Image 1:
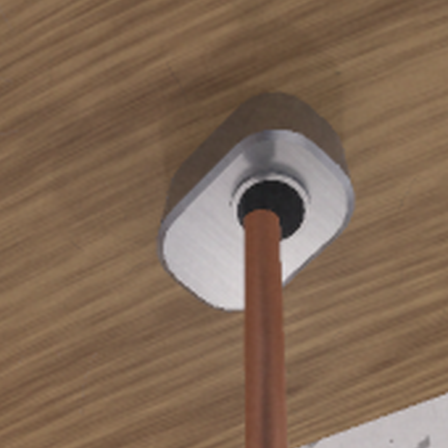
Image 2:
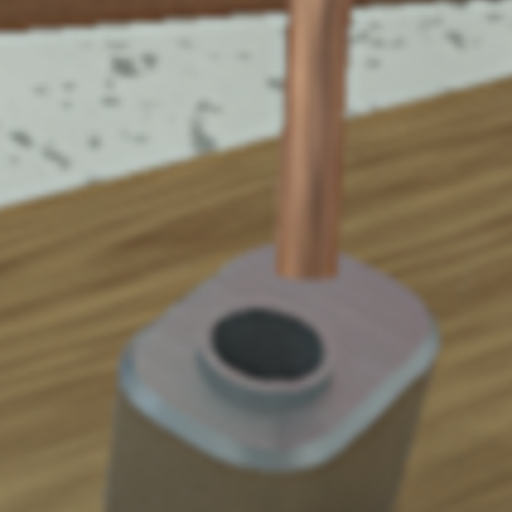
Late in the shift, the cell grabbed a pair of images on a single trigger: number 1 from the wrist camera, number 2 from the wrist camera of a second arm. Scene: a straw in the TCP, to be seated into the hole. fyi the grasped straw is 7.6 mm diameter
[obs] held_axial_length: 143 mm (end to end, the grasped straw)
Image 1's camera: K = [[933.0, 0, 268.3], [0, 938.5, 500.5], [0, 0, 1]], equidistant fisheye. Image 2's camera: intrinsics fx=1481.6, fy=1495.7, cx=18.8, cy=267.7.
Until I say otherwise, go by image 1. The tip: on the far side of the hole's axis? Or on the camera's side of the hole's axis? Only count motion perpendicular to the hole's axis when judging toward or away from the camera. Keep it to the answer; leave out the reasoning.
Camera's side
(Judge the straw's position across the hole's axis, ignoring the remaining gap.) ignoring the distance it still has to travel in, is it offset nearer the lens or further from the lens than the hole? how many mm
nearer the lens, 3.6 mm
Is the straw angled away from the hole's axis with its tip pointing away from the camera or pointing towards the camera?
Towards
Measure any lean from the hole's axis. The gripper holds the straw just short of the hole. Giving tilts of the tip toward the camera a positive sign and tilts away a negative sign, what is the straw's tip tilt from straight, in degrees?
+24.3°
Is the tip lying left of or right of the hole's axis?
Left
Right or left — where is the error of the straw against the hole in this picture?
Left
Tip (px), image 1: [261, 222]
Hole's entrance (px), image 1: [270, 211]
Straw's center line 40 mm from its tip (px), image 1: [265, 384]
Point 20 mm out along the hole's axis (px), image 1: [271, 248]
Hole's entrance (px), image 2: [267, 344]
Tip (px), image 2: [305, 273]
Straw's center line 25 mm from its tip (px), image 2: [316, 66]
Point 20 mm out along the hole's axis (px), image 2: [290, 218]
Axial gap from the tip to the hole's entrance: 14.4 mm
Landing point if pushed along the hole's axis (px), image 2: [288, 362]
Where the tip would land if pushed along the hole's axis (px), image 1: [261, 196]
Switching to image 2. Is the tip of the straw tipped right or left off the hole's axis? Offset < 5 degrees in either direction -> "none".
Right
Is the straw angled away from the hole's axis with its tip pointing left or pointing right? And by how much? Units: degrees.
Right, 7.8 degrees
